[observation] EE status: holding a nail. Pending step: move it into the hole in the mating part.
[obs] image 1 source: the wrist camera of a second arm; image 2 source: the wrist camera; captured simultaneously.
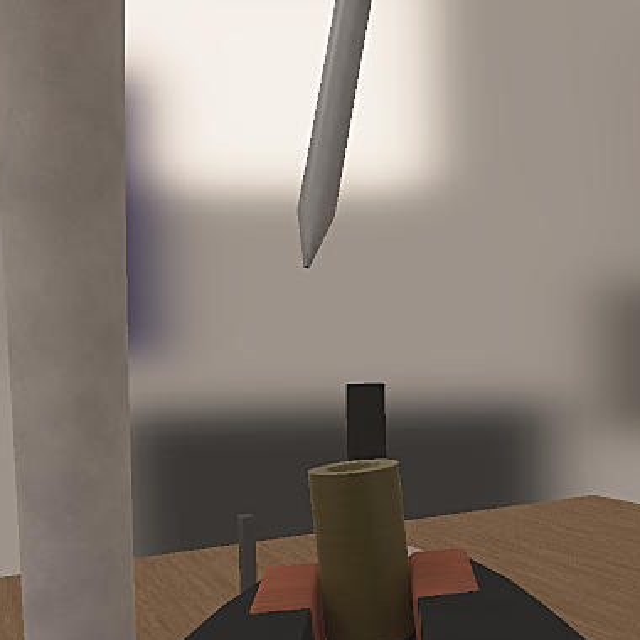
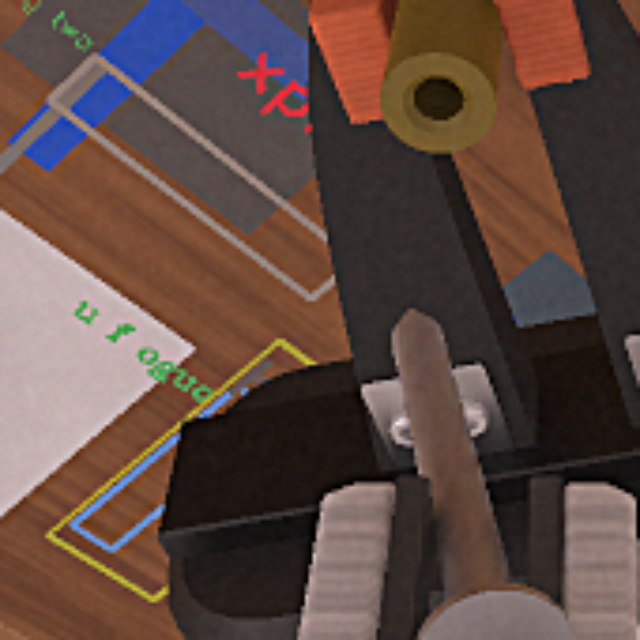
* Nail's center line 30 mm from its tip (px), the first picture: [344, 54]

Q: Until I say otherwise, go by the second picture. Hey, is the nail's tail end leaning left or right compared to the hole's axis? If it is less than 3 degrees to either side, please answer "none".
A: Right
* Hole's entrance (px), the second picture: [438, 104]
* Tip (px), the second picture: [410, 312]
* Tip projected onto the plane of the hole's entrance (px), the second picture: [431, 162]
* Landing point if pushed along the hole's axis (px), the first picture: [329, 476]
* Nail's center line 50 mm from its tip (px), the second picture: [471, 559]

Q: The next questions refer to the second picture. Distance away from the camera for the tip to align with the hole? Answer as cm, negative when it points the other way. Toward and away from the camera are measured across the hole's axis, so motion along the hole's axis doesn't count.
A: -0.75

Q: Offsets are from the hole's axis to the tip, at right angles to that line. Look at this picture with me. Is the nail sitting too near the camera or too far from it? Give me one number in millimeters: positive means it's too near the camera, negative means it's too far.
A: -7.5 mm
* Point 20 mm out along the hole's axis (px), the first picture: [337, 319]
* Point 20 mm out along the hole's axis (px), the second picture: [422, 211]

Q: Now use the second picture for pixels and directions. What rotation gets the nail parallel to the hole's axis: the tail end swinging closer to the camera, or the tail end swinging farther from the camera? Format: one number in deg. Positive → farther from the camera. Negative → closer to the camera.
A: 18

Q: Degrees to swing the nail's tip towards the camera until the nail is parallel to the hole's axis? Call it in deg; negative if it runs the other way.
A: 18
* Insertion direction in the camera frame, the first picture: [0.10, 0.99, 0.05]
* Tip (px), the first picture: [306, 267]
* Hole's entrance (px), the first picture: [353, 466]
